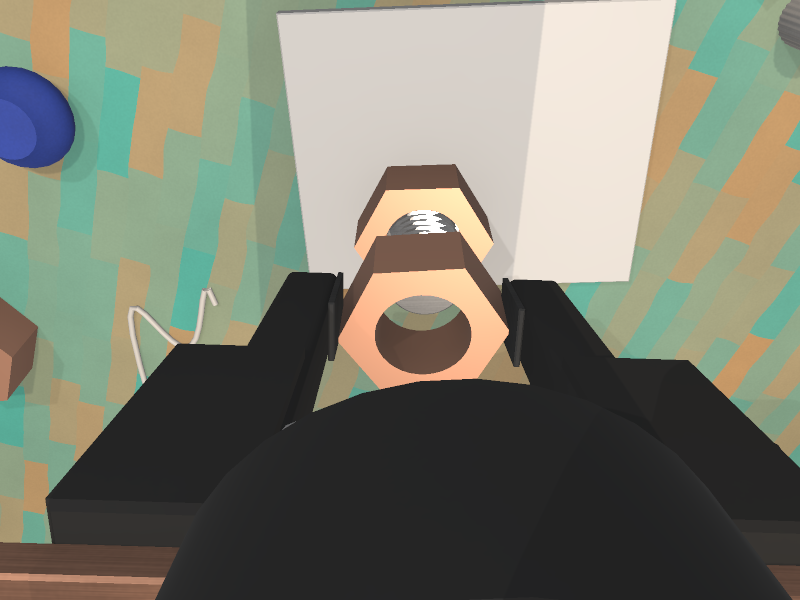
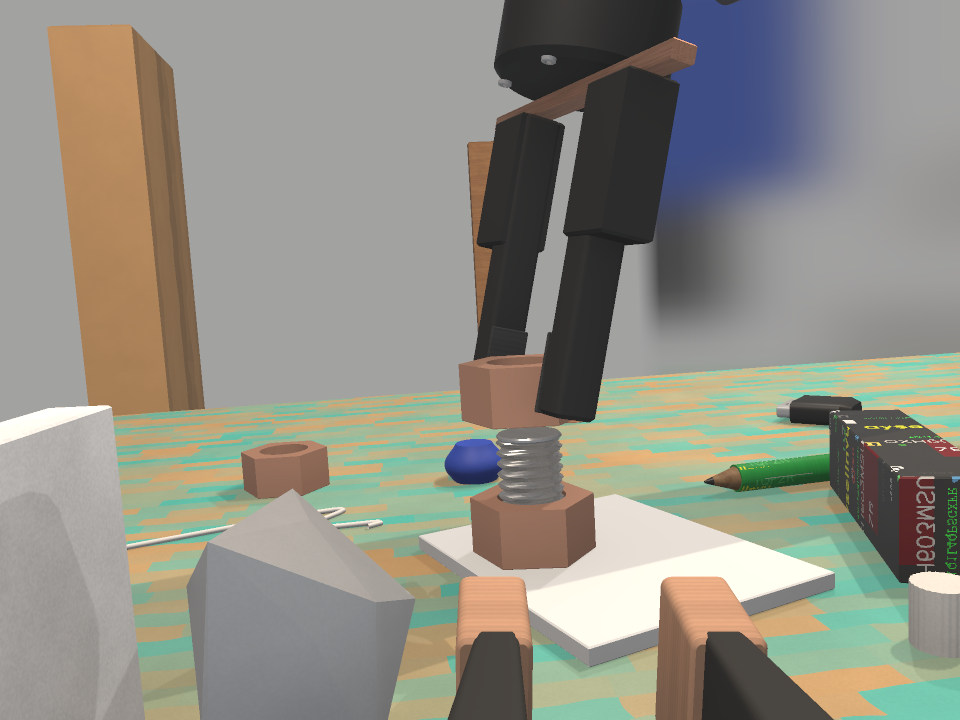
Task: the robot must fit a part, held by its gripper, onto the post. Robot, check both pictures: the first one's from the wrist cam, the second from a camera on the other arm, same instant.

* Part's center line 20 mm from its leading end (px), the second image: x=521, y=361
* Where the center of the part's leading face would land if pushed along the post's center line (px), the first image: x=421, y=284
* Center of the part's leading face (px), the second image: x=524, y=417
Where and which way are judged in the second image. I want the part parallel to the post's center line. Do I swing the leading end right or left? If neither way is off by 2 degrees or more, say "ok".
ok
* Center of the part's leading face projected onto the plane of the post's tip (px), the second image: x=524, y=432
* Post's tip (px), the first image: x=425, y=282
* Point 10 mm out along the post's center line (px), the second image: x=526, y=404
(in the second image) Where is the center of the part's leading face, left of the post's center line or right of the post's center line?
Left
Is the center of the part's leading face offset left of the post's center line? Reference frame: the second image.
Yes
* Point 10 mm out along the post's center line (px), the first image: x=426, y=301
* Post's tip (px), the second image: x=528, y=432
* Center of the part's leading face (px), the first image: x=421, y=294
